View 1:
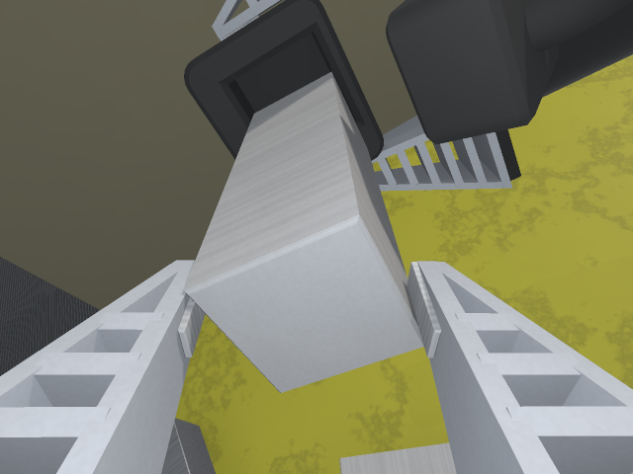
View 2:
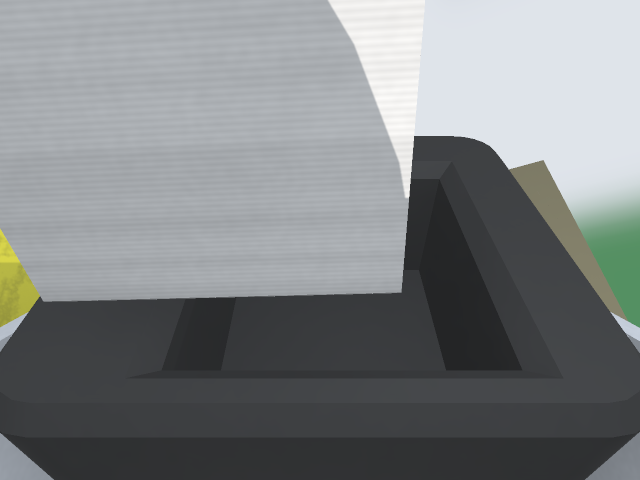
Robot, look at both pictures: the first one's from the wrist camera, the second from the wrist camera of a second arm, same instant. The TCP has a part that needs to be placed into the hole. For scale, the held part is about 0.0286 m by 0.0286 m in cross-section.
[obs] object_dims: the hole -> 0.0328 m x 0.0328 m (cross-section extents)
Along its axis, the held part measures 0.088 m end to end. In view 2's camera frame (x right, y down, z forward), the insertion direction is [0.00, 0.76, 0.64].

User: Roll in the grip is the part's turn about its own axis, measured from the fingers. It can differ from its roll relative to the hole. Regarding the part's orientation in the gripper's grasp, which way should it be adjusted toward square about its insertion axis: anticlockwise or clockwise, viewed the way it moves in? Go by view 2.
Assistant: Clockwise

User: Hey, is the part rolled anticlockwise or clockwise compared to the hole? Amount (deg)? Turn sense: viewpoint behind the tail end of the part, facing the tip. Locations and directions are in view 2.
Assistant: Clockwise, 1 deg

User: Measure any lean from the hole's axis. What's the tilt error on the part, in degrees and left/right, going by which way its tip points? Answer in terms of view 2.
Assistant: 3° right

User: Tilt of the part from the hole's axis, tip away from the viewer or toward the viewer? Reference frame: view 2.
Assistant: Toward

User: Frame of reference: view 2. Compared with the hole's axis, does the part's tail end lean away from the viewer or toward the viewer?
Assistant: Away

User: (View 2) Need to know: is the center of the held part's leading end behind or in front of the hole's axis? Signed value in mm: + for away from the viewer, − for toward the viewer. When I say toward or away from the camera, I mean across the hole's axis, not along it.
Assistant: 0

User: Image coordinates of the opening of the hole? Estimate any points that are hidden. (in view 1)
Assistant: (294, 104)

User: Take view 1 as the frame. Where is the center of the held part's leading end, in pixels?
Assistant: (312, 130)

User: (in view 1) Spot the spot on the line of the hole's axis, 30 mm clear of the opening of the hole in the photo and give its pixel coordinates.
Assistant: (298, 124)

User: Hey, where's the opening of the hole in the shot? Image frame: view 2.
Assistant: (336, 237)

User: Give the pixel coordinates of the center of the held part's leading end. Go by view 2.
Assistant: (250, 213)

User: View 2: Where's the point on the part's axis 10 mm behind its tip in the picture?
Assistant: (234, 122)

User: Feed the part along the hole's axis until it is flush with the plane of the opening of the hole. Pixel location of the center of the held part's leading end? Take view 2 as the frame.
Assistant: (254, 243)

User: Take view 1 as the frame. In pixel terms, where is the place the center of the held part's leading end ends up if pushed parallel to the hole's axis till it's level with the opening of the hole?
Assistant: (311, 127)

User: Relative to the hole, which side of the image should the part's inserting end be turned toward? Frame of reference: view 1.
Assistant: Left

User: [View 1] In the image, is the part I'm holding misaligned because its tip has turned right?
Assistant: Yes
